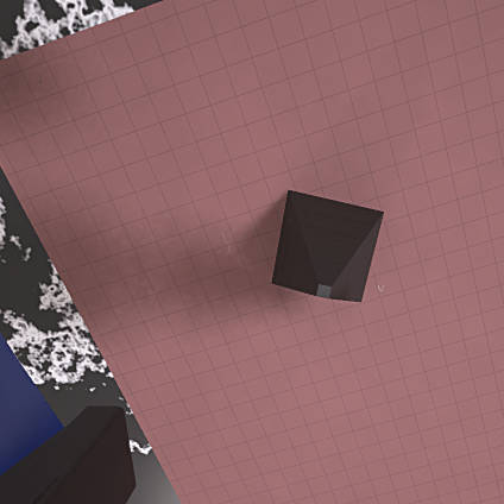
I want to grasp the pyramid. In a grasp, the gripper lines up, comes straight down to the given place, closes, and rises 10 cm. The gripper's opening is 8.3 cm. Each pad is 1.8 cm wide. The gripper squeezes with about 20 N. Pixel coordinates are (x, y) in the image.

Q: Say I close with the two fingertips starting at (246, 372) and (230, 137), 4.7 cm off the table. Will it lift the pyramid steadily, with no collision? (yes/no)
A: no
